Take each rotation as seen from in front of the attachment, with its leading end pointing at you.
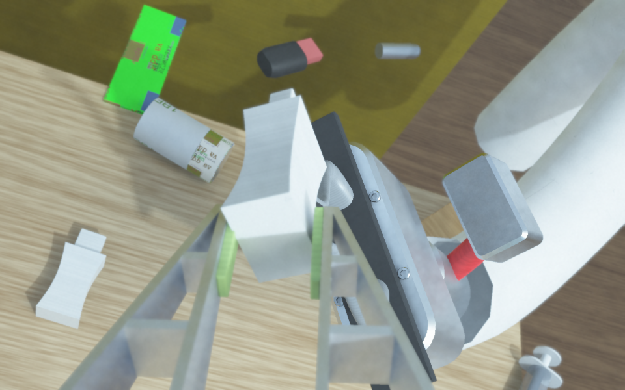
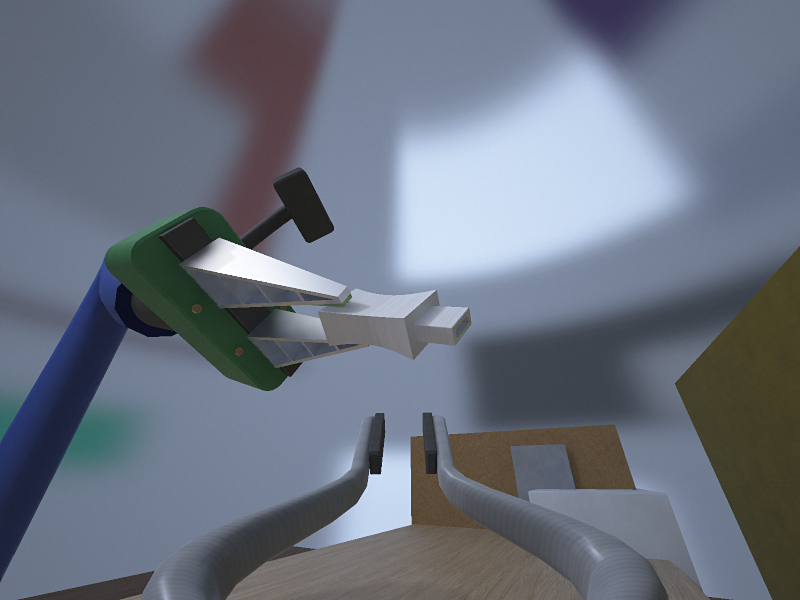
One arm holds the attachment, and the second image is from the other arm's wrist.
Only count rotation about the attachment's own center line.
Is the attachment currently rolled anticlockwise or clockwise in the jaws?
Clockwise
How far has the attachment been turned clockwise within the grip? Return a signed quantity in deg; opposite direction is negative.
+17
